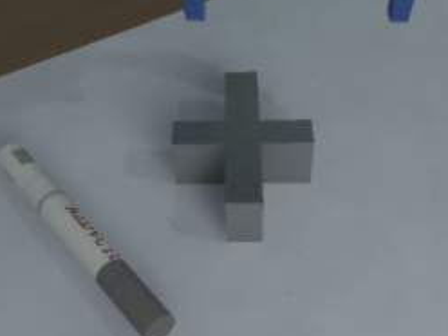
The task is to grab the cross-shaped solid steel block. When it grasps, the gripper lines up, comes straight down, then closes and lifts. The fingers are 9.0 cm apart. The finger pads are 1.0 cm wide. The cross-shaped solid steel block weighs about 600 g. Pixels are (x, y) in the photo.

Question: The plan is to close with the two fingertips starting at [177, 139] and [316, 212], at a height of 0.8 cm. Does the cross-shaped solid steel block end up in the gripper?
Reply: Yes
